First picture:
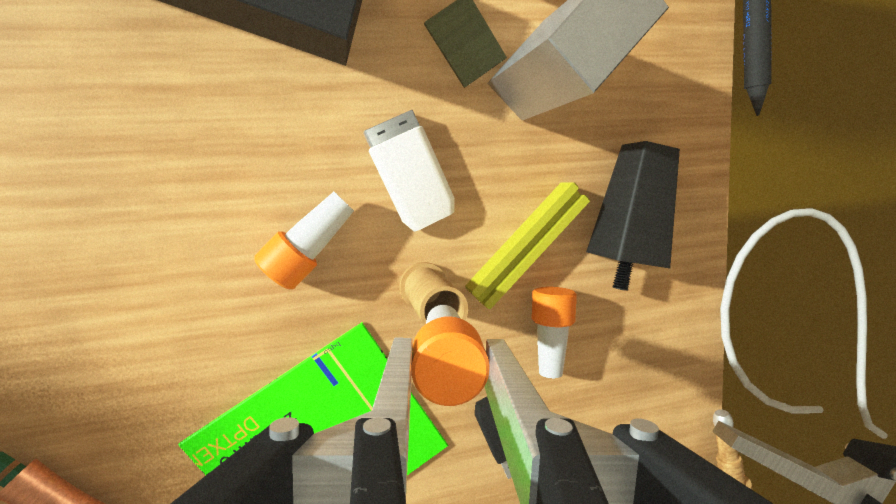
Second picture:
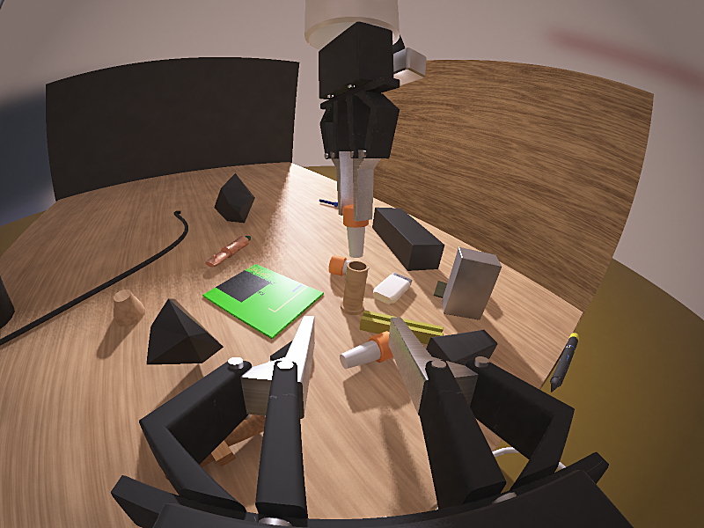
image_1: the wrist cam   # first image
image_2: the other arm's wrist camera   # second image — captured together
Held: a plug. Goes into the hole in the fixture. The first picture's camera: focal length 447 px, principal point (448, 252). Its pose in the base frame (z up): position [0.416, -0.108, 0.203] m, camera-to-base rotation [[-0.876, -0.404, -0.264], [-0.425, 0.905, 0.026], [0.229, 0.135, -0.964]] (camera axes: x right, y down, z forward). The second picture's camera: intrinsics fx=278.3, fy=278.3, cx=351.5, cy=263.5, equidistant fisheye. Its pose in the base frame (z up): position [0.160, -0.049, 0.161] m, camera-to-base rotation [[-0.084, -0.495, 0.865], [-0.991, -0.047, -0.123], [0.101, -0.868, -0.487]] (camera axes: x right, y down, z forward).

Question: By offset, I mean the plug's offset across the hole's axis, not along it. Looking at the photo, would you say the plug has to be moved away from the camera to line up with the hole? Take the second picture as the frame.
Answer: No
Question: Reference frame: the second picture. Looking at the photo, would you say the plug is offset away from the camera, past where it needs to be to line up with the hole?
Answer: Yes
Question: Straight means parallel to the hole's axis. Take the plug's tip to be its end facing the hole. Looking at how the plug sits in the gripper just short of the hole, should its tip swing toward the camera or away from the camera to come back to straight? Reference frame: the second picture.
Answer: Its tip should swing 7° away from the camera.
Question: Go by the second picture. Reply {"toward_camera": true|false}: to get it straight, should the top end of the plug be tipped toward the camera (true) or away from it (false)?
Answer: {"toward_camera": true}
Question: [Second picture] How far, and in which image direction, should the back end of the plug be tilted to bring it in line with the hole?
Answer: 7° to the right
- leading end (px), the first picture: (443, 320)
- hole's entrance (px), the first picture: (444, 310)
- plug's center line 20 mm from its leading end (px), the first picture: (446, 341)
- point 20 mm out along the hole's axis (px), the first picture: (457, 326)
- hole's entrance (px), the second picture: (357, 265)
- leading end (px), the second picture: (356, 255)
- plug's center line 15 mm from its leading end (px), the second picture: (356, 238)
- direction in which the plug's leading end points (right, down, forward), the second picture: [0.01, 0.93, 0.37]
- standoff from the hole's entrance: 0.9 cm
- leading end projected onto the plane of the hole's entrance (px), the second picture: (355, 264)
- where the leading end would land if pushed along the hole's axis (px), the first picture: (437, 313)
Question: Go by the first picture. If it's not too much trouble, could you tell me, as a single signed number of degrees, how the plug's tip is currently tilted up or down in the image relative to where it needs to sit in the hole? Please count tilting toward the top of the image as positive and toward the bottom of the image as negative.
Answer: +2°
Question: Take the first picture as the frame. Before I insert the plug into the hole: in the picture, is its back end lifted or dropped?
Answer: Dropped
